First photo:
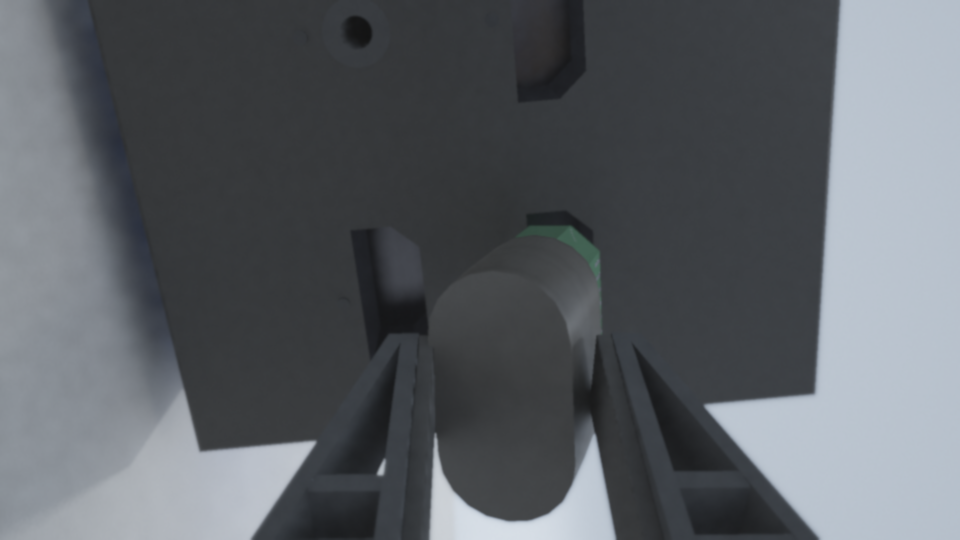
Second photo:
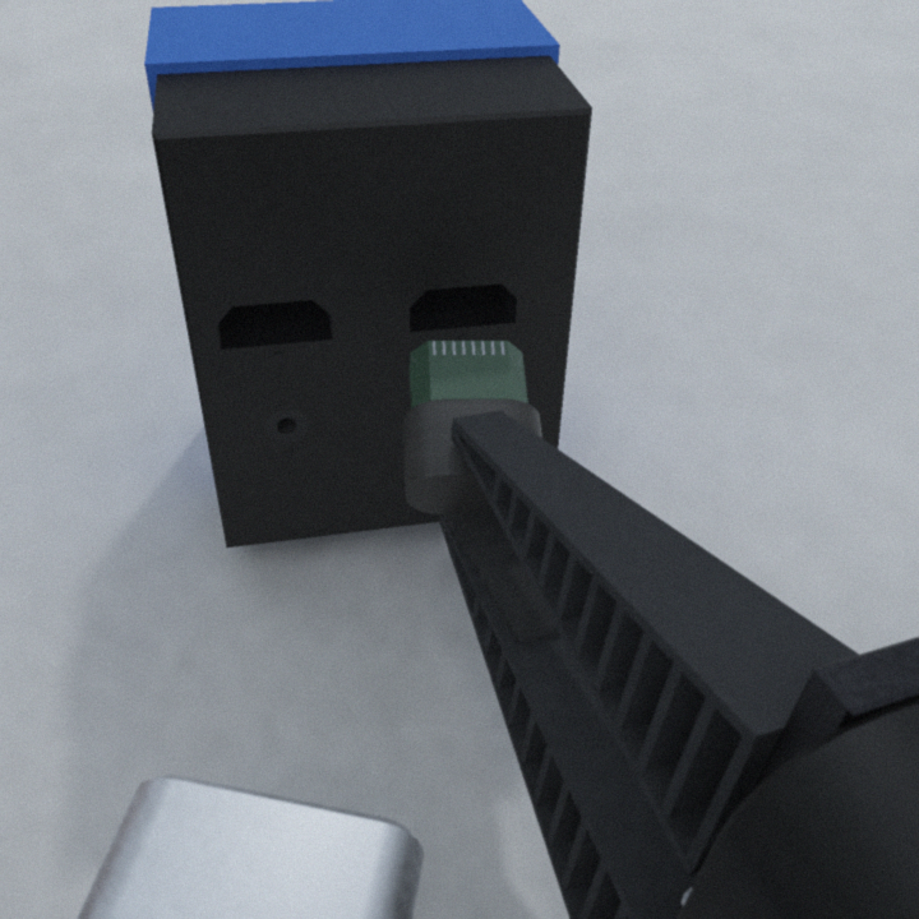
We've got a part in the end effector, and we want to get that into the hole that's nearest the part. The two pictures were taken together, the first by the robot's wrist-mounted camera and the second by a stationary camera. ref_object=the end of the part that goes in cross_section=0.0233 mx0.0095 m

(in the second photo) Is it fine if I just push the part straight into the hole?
No. Tilt the part's back end 13 deg right and 15 deg to the near side, pivoting on its leading end. Move the part 3.0 mm right. Then push it straight in.
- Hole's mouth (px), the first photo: (563, 282)
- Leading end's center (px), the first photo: (567, 307)
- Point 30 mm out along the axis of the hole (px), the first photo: (592, 368)
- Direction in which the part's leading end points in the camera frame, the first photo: [0.29, -0.24, 0.93]
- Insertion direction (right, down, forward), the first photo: [-0.03, -0.35, 0.94]
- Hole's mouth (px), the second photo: (463, 307)
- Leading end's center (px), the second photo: (466, 354)
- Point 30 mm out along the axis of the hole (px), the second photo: (493, 385)
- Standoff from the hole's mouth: 16.4 mm
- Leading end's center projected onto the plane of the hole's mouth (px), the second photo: (451, 313)
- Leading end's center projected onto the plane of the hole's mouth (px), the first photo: (554, 267)
